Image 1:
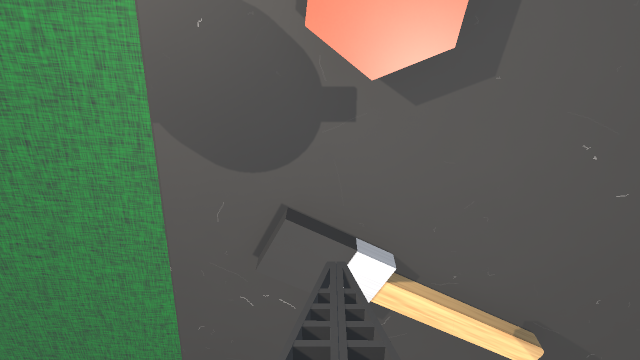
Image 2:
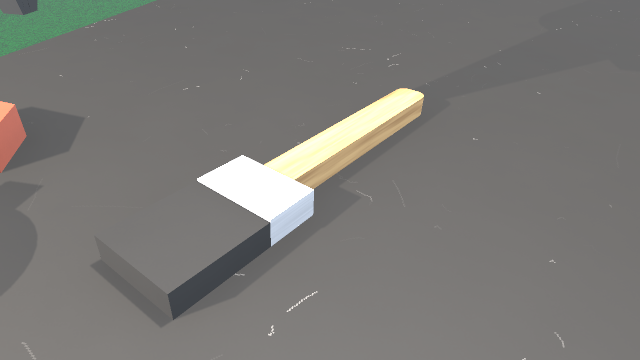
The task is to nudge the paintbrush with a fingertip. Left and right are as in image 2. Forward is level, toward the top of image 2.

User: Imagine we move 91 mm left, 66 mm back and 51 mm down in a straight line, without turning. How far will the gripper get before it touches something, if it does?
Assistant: All the way
